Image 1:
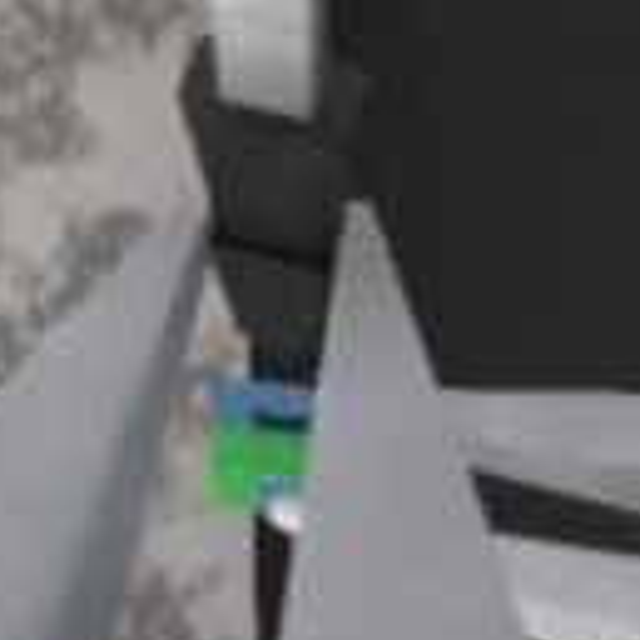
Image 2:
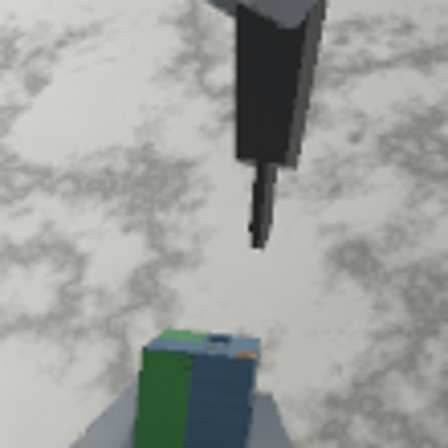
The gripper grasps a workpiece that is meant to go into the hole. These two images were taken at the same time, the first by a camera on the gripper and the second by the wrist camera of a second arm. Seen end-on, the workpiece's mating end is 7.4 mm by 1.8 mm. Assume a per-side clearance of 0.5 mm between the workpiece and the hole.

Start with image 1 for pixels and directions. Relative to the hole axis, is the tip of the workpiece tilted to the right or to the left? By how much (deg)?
Right, 1°

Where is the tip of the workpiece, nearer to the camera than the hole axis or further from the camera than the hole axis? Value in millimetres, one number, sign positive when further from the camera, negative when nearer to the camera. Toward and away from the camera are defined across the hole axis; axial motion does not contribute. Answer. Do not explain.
4

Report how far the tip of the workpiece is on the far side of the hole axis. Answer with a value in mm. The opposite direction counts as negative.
4

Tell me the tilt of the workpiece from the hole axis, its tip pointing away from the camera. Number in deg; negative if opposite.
0

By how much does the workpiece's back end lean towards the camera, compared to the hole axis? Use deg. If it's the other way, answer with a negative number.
0
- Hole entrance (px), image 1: x=280, y=421
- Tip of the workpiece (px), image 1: x=284, y=356
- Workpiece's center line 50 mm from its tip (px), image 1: x=275, y=152
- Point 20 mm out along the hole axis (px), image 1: x=280, y=362
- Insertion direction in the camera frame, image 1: [-0.02, 0.50, 0.87]
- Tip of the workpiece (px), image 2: x=257, y=249
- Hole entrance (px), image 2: x=218, y=339
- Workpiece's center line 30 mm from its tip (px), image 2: x=279, y=32
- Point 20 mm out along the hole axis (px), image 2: x=232, y=193
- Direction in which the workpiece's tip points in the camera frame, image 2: [-0.10, 0.99, 0.13]
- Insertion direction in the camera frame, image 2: [-0.10, 0.98, 0.15]
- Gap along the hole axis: 13 mm
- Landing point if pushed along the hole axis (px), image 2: x=248, y=342
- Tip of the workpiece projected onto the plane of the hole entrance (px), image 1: x=284, y=393
